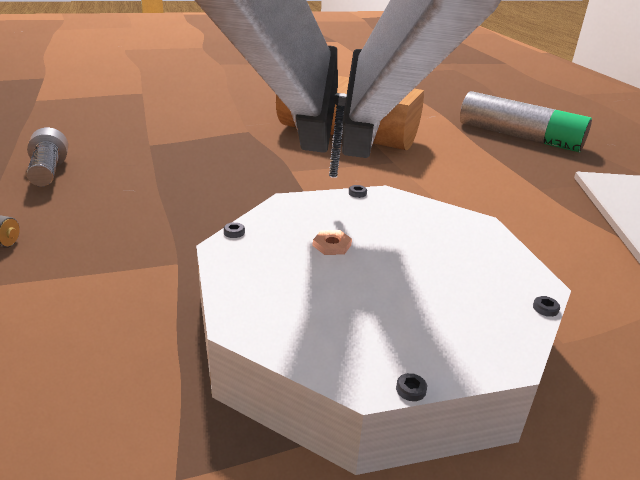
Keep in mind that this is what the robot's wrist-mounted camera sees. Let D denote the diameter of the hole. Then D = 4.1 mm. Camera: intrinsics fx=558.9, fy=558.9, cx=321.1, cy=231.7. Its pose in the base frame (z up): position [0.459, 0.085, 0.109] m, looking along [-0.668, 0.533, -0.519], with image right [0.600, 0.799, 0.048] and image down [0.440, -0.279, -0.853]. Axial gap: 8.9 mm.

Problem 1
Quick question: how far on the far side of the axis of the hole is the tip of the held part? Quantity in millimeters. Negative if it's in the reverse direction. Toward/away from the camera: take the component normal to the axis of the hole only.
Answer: 24.2
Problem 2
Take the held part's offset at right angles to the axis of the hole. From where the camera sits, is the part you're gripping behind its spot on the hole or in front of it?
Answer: Behind
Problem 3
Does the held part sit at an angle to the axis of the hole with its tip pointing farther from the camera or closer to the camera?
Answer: closer
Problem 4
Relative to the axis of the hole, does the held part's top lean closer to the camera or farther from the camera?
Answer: farther
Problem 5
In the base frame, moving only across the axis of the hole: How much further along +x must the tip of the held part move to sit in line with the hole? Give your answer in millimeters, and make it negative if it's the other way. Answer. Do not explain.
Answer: 19.3
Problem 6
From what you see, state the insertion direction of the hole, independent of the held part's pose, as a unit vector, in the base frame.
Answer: [0.00, 0.00, -1.00]
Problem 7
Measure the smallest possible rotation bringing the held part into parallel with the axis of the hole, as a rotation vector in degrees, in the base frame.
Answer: [6, 4, 0]
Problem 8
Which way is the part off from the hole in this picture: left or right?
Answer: left
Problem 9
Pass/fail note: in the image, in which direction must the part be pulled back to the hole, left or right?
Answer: Right
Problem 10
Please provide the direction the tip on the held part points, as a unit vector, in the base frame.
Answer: [0.06, -0.11, -0.99]
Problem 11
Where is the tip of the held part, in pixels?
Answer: (333, 176)
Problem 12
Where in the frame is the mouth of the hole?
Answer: (332, 239)
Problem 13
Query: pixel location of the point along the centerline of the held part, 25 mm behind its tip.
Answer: (341, 99)
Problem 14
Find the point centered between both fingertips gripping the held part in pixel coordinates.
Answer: (340, 119)
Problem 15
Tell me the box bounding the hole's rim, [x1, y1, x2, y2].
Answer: [325, 235, 339, 242]
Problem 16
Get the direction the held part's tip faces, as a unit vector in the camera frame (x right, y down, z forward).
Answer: [-0.10, 0.91, 0.41]
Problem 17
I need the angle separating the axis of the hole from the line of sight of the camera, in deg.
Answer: 58°
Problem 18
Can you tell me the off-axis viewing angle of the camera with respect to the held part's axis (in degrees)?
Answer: 71°
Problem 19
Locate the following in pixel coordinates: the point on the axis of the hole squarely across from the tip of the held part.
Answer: (334, 212)
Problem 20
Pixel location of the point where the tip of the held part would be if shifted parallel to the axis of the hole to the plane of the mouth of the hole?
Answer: (331, 200)
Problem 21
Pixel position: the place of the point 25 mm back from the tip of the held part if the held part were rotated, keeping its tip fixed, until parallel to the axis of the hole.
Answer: (338, 101)
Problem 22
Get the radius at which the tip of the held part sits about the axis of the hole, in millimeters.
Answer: 24.2 mm
